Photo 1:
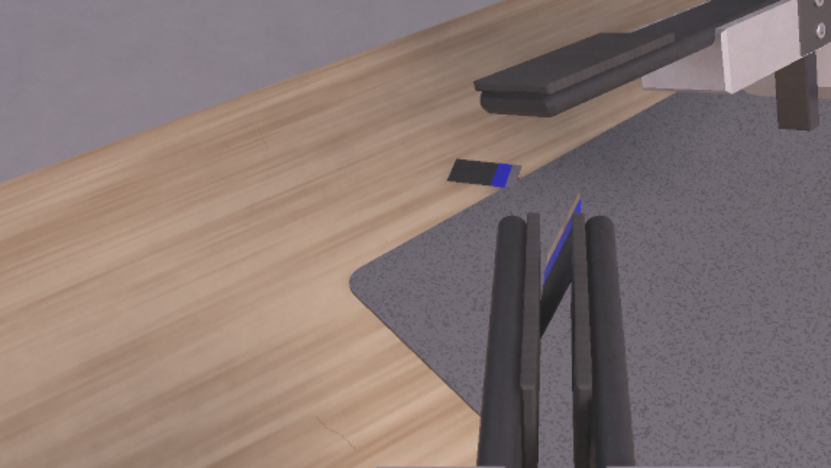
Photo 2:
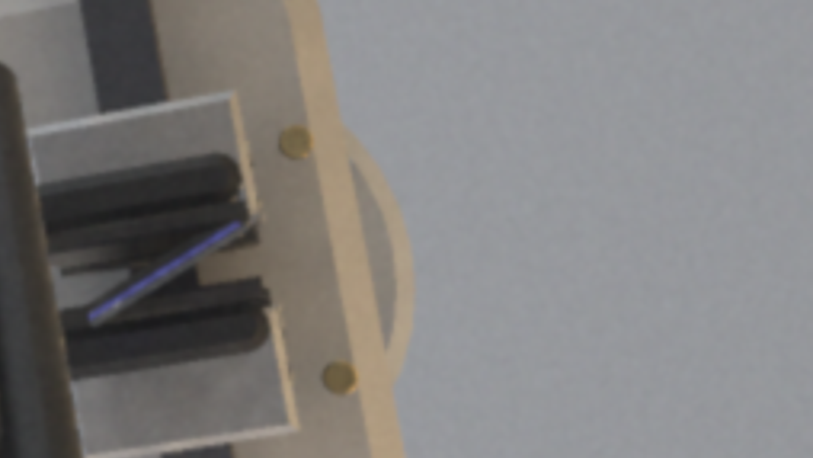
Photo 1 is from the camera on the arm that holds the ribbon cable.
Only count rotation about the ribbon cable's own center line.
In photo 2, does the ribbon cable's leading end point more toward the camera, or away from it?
toward

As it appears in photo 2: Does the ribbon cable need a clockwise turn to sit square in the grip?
yes

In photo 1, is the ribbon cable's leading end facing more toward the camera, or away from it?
away
